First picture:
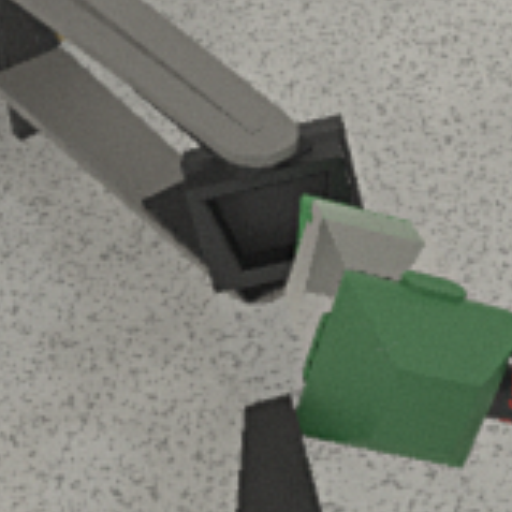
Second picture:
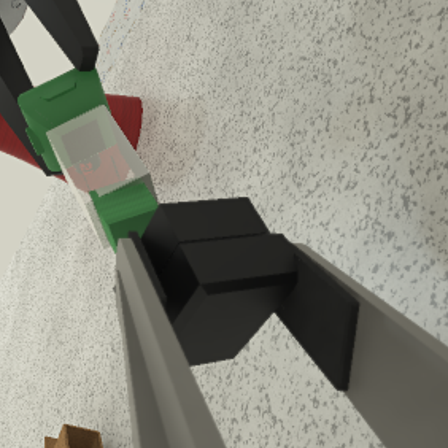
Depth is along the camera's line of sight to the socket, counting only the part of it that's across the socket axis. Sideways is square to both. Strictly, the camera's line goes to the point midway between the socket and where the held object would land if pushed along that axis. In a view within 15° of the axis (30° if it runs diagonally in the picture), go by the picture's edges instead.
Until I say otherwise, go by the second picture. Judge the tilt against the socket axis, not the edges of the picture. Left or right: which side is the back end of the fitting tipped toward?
Left
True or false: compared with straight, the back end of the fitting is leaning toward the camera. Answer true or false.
false
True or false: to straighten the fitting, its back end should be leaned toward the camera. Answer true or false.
true
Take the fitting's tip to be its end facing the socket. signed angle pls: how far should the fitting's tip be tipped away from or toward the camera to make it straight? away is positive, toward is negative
+6°
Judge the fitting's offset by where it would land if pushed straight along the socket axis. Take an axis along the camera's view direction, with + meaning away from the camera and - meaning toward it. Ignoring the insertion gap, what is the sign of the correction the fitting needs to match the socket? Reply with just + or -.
-
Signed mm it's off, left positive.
7 mm
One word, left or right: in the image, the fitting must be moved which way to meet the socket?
right
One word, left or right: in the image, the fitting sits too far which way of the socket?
left
